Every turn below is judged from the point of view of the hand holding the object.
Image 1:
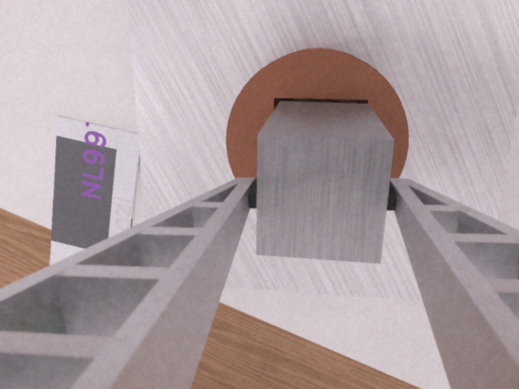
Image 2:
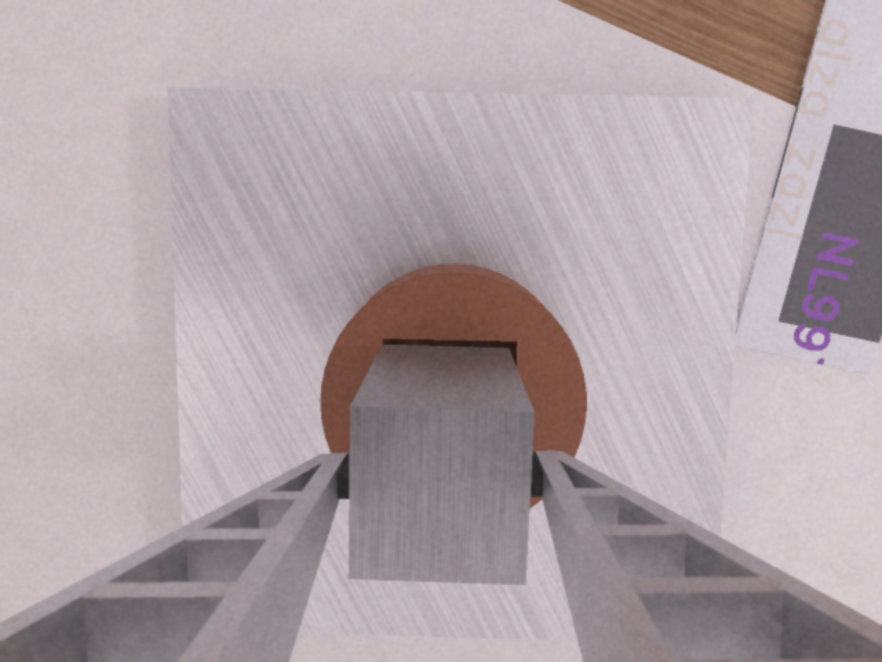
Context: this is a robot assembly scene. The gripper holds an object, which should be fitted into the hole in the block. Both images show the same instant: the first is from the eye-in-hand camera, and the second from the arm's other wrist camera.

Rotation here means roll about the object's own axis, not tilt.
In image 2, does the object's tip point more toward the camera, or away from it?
away
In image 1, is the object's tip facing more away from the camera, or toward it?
away
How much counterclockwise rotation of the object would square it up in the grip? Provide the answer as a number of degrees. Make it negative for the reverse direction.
3
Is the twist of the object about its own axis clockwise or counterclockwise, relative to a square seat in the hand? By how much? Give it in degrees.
3° clockwise
